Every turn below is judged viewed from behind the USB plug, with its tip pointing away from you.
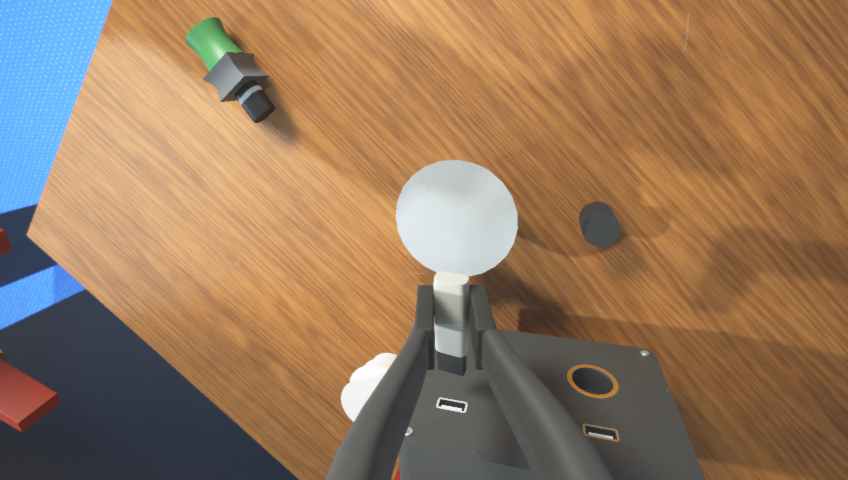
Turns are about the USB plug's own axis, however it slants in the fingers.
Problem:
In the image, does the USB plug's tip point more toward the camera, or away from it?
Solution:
Away

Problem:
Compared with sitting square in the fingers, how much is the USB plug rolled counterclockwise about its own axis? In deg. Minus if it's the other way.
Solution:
-22

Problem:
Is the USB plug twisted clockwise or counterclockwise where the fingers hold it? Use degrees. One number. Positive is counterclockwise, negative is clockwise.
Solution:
-22
